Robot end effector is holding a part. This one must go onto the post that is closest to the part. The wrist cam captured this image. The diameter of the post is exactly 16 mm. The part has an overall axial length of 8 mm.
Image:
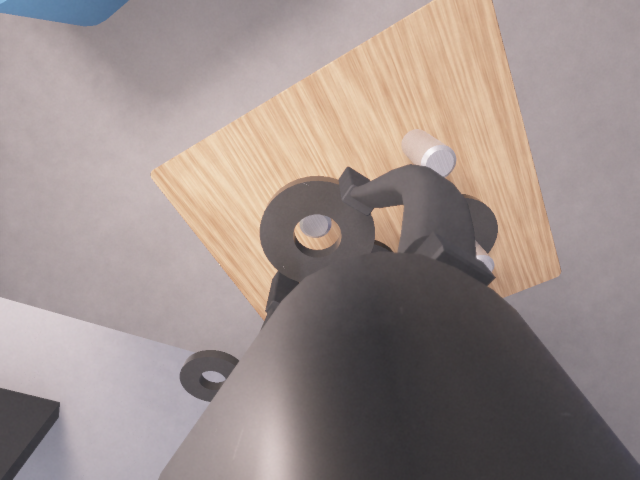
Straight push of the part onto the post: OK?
Yes. It's lined up and straight, so push it straight on.

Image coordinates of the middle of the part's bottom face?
(317, 229)

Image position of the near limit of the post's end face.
(315, 213)

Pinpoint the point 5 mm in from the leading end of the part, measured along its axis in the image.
(317, 234)

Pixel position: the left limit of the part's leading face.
(262, 228)

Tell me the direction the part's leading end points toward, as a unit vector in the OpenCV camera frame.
[0.00, -0.46, 0.89]

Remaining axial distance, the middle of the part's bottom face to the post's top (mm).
6.6 mm

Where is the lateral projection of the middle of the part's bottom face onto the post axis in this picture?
(315, 231)

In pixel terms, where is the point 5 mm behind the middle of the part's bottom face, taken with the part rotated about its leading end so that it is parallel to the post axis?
(317, 234)

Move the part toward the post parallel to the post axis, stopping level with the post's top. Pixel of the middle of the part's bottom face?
(317, 223)

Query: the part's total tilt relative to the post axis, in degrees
0.1°
